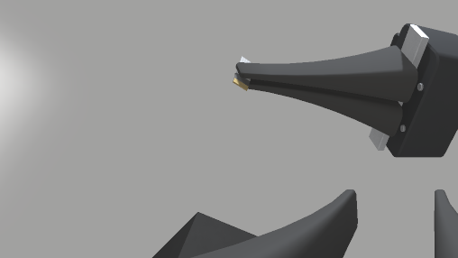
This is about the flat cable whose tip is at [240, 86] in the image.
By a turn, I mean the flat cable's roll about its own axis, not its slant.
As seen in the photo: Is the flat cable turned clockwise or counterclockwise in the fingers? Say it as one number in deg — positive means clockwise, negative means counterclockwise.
22
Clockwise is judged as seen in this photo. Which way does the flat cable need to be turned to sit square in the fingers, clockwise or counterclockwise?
counterclockwise
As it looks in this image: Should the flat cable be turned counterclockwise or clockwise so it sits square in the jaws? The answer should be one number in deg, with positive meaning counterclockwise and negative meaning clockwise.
22
